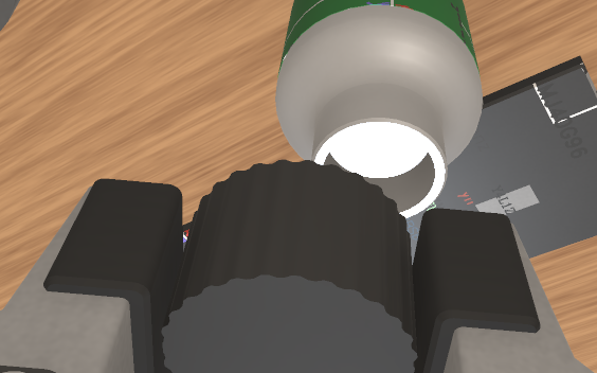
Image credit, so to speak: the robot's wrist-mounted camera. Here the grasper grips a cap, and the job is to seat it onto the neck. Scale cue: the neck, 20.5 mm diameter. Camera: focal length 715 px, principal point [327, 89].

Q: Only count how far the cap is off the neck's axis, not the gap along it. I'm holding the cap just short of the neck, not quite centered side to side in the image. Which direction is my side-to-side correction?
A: Rightward.
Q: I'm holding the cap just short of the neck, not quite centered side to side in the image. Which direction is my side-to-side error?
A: Leftward.
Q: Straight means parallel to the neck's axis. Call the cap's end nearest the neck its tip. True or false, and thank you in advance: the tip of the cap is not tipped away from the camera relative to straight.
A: True
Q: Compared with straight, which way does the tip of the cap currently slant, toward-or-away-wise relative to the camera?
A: Toward the camera
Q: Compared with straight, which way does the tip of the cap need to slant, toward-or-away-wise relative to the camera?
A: Away from the camera
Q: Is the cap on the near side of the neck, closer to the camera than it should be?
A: Yes
